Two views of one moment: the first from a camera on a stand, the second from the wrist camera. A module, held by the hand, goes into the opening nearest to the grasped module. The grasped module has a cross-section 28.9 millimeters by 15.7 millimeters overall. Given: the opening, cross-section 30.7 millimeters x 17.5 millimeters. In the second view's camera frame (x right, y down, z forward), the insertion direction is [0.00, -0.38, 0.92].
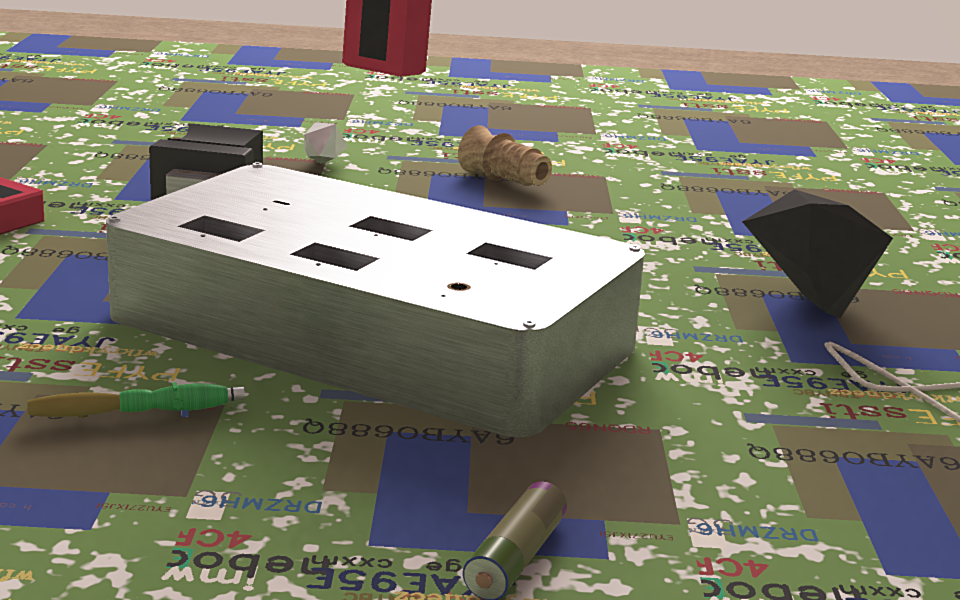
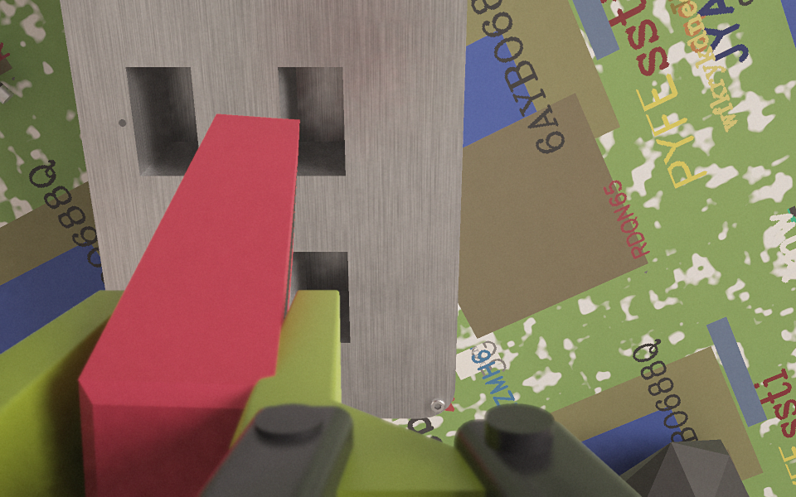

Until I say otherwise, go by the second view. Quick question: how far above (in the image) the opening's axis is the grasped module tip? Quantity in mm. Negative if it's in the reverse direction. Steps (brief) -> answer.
Tip at (256, 186), opening at (312, 122)
Gap along the axis ≈ 65.5 mm
Pushed straight in, it lands at (296, 111)
Its miss has a component of 11.0 px up in the image
Scale that way ≈ 3.57 px/mm
Offset = 11.0 / 3.57 = 3.1 mm
Answer: 3.1

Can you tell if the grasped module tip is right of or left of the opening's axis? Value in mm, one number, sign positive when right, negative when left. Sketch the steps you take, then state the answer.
Tip at (256, 186), opening at (312, 122)
Gap along the axis ≈ 65.5 mm
Pushed straight in, it lands at (296, 111)
Its miss has a component of 16.1 px left
Scale that way ≈ 3.62 px/mm
Offset = 16.1 / 3.62 = 4.4 mm
Answer: -4.4

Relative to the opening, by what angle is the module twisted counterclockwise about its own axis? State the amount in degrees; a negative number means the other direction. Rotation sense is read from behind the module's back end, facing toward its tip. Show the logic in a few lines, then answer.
Across its tip, its midline runs from (223, 184) to (289, 188)
Matched to the opening, that would run from (223, 187) to (289, 185)
So it's rolled about 6° clockwise
Answer: -6

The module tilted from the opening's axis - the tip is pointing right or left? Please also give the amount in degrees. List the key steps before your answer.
Tip at (256, 186)
50 mm back along its center line: (231, 296)
If it were straight, that would be at (198, 296)
The difference has a component of 32.8 px right
At about 7.04 px/mm, that's 32.8 / 7.04 = 4.7 mm
Its back end leans asin(4.7 / 50) = 5° that way, so its tip points left
Answer: Left, 5°

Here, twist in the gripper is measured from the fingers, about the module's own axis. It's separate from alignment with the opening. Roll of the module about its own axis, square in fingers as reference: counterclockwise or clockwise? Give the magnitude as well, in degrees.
Clockwise, 6°
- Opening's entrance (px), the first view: (391, 228)
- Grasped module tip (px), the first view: (383, 70)
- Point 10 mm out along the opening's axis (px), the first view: (391, 204)
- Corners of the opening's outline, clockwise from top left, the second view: (277, 66), (342, 66), (345, 175), (284, 175)
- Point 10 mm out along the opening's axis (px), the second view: (308, 131)
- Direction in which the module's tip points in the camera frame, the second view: [-0.09, -0.38, 0.92]
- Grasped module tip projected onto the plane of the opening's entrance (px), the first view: (378, 229)
